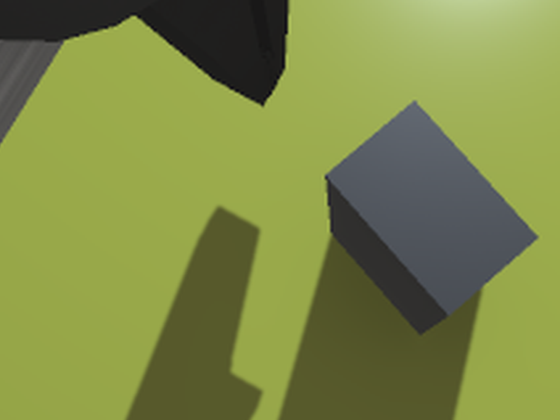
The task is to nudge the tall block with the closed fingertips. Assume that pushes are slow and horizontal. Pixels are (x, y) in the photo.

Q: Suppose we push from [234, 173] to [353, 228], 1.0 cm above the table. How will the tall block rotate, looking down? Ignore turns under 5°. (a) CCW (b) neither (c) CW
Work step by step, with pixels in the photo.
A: In the photo, it goes mostly right.
The center of mass is at [417, 235]. Projected to the push's height, it's at [410, 250].
The push's line passes through the center of mass.
Pushing right, through the center of mass, slides it with almost no turn.
Answer: b
